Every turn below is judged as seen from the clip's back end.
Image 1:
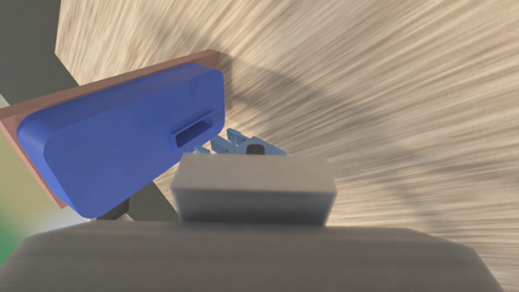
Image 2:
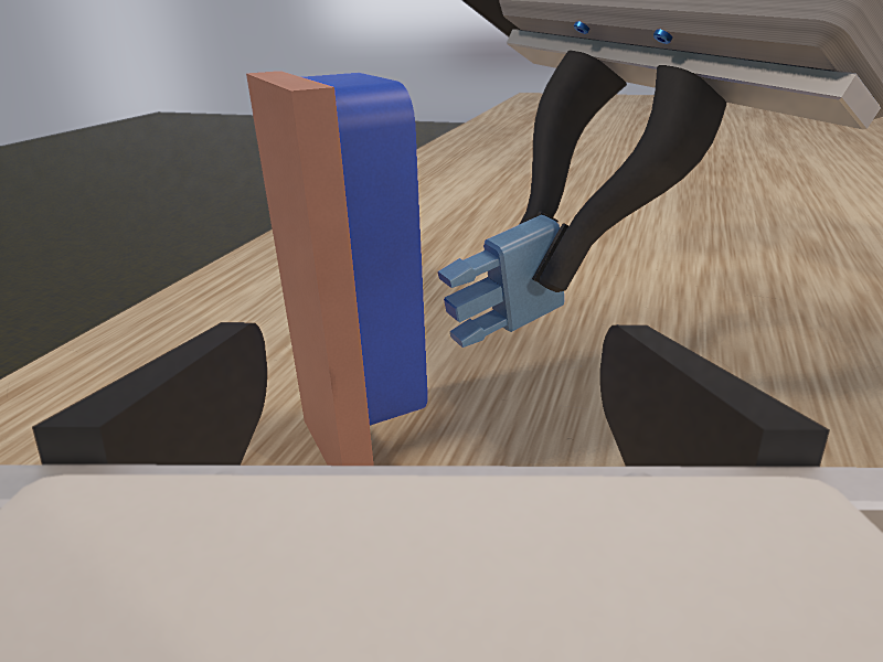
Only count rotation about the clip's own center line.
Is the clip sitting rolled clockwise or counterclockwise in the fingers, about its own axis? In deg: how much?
counterclockwise, 1 degree
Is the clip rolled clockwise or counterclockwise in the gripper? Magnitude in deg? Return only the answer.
counterclockwise, 1 degree
